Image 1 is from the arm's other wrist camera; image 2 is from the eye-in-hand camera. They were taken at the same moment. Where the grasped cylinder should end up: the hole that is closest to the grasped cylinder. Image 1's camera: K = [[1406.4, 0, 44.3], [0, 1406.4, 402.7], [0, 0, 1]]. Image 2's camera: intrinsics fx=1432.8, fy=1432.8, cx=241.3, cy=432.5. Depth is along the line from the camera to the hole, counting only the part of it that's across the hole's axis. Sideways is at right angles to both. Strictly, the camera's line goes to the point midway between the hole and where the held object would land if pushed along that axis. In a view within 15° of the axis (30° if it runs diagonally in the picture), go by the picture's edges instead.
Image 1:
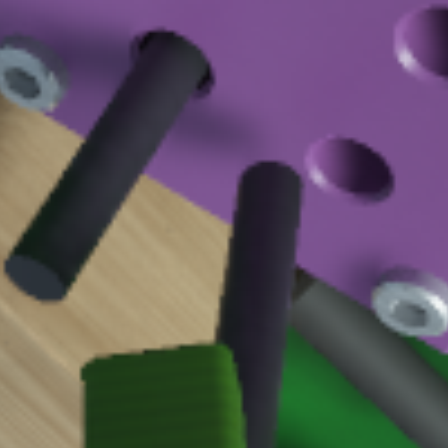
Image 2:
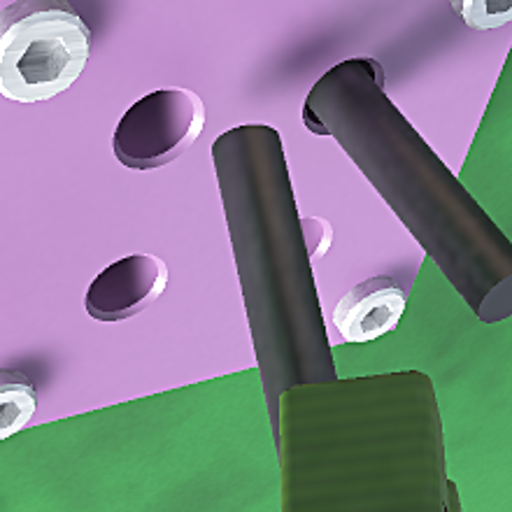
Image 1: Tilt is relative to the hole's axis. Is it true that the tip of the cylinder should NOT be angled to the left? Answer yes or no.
yes

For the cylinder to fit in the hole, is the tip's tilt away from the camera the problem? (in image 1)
Yes

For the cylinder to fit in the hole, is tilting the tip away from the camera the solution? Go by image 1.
No

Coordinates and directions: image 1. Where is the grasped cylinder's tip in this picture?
[270, 186]

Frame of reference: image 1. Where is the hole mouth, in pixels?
[349, 171]

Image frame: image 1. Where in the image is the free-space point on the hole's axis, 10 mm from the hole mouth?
[288, 284]

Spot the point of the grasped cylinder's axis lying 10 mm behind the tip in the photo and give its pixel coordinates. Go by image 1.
[256, 293]

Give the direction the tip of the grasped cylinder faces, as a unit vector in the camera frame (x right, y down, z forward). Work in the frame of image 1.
[0.19, -0.75, 0.63]

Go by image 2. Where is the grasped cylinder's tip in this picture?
[245, 145]

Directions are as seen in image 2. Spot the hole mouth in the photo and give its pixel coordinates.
[159, 129]

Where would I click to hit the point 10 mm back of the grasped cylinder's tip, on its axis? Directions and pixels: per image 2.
[278, 289]

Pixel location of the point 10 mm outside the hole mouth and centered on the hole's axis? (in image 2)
[236, 238]

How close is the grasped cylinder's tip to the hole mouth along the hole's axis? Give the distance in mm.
3.6 mm

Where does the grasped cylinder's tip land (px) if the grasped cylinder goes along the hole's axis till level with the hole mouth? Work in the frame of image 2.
[218, 108]

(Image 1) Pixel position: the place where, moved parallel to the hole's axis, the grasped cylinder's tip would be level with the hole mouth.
[292, 147]

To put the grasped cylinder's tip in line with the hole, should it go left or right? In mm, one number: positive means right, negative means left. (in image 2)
-3.7

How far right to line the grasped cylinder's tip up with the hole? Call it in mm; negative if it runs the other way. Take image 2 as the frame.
-3.7

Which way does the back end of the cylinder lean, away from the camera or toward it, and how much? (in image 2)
Away from the camera, 4 degrees.

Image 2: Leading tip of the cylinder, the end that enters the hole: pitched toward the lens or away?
Toward the lens
